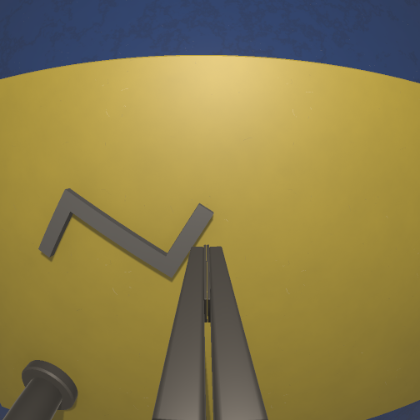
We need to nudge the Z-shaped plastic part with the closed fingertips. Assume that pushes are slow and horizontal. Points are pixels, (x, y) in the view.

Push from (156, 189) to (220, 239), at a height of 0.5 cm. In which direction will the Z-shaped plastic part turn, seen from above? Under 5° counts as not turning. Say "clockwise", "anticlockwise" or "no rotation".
clockwise
